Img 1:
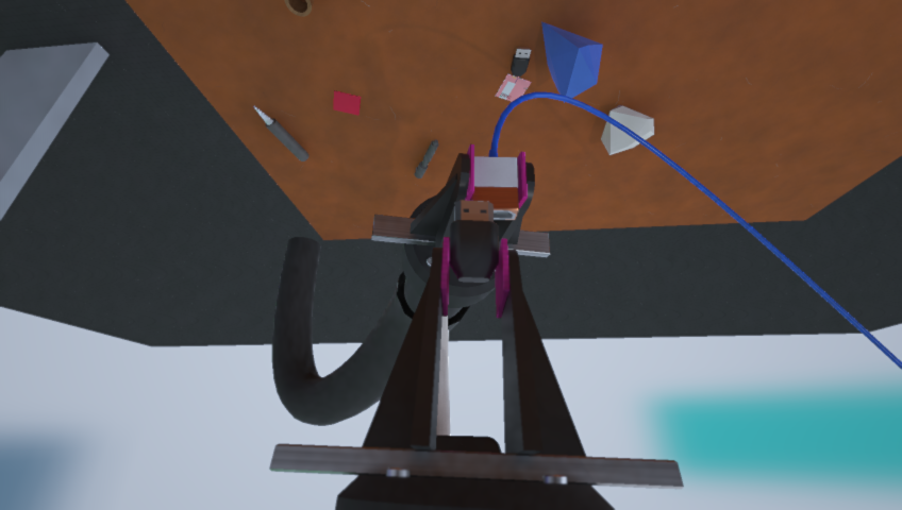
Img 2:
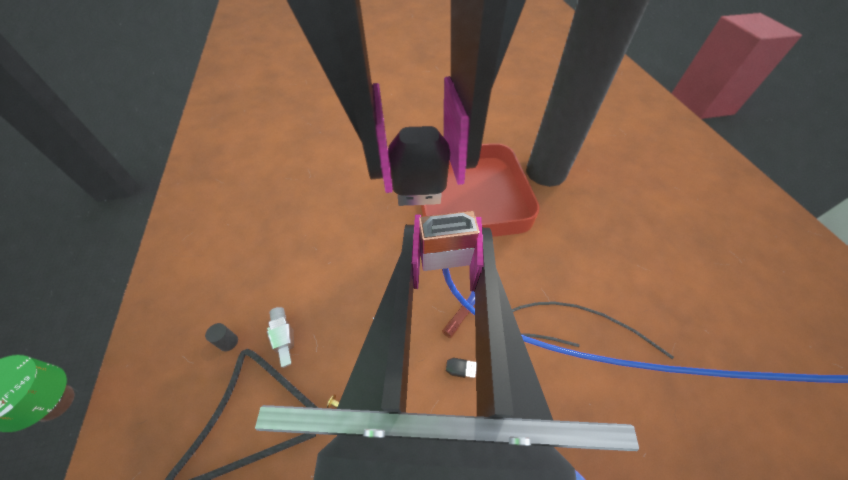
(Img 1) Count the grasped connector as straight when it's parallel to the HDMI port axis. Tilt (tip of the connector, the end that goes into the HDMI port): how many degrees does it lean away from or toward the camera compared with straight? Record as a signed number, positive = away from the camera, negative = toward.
-2°

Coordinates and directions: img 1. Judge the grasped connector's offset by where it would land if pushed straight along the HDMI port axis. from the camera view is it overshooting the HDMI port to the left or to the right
to the left

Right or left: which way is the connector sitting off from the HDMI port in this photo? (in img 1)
left

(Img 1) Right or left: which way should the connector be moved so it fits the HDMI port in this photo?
right

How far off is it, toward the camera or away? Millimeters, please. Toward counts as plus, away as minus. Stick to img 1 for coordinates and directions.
+11.1 mm

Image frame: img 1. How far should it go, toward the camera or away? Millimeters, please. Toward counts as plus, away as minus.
-11.1 mm

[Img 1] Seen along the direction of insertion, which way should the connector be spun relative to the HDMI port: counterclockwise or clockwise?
It should be spun counterclockwise.
